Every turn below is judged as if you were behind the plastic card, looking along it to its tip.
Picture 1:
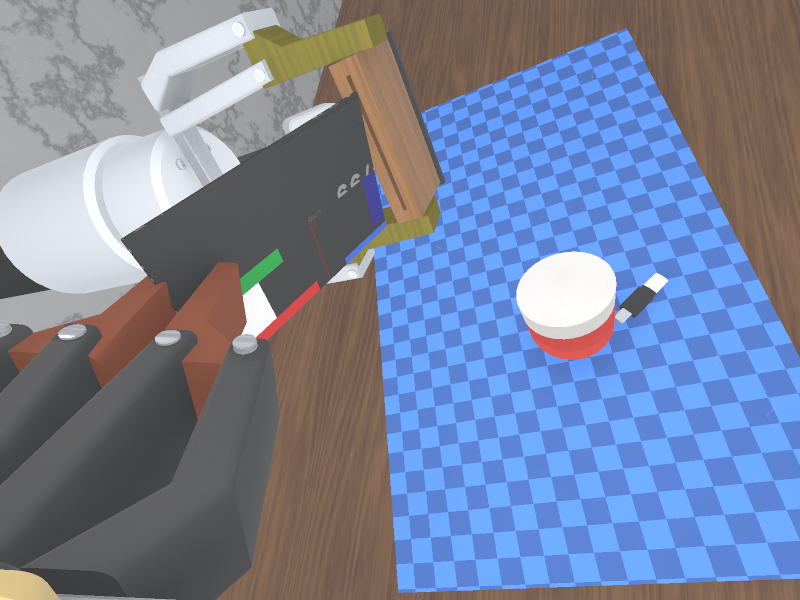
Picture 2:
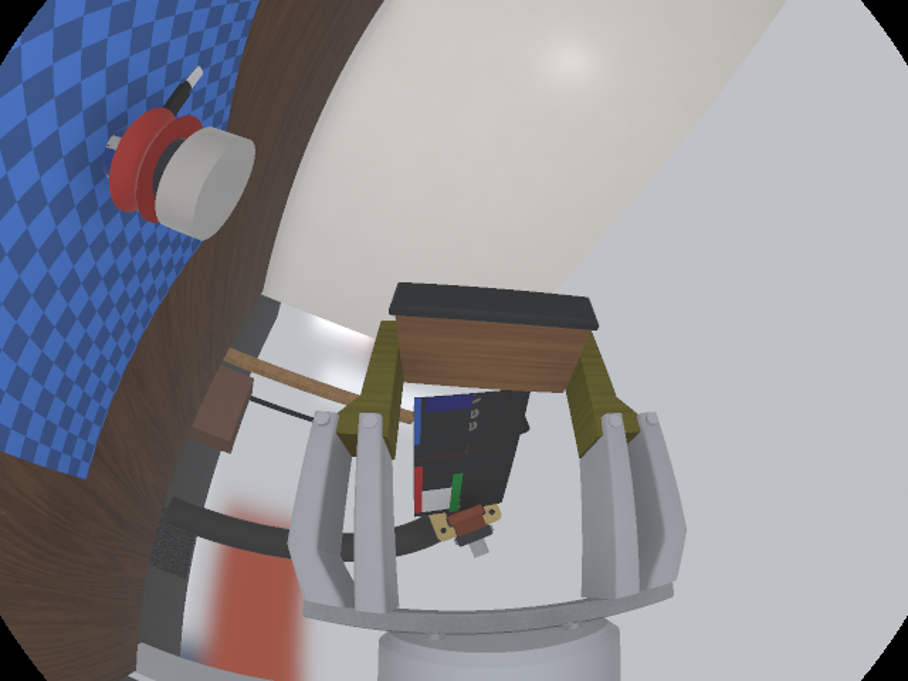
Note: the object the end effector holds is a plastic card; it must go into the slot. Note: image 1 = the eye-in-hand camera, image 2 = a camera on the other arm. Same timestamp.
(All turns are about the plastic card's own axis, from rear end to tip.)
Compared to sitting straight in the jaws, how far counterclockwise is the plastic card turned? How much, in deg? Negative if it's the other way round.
+14
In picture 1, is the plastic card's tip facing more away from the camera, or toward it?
Away
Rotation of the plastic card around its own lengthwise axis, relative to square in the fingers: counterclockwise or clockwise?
Counterclockwise
